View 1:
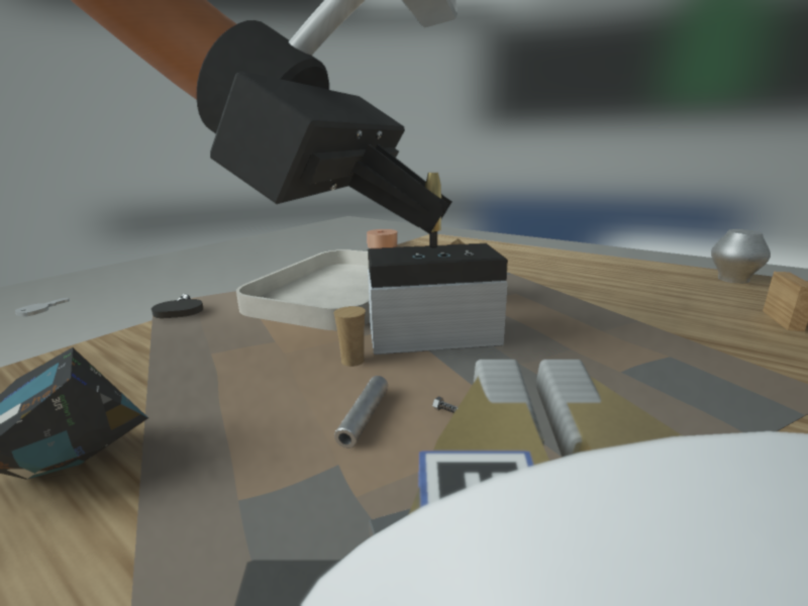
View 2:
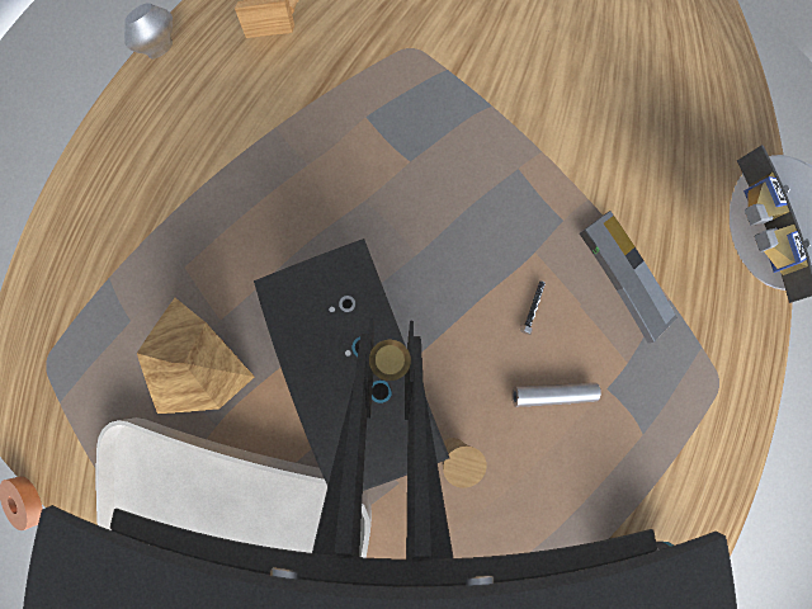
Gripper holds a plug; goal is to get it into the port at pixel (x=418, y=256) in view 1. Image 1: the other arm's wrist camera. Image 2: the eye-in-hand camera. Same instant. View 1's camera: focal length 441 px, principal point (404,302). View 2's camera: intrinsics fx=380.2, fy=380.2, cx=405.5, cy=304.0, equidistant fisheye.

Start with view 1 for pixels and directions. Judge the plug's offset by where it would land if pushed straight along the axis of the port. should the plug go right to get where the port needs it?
no

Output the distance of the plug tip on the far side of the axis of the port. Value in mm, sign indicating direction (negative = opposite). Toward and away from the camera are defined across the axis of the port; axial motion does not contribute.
-5

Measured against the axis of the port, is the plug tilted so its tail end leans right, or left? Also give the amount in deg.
0°

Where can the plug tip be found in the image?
(433,247)

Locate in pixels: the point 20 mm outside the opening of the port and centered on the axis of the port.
(418,226)

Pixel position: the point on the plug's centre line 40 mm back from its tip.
(433,182)

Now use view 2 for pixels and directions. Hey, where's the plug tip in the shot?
(389,361)

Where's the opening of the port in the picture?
(380,391)

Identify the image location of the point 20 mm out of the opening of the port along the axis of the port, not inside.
(378,395)

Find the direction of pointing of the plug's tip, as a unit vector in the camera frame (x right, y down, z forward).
[-0.04, 0.16, 0.99]

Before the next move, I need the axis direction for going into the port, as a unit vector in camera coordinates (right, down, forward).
[-0.04, 0.17, 0.98]

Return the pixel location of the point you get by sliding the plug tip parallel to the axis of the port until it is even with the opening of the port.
(389,362)

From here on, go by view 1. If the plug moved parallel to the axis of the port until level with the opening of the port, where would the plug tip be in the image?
(433,258)

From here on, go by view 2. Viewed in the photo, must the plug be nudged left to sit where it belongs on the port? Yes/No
Yes
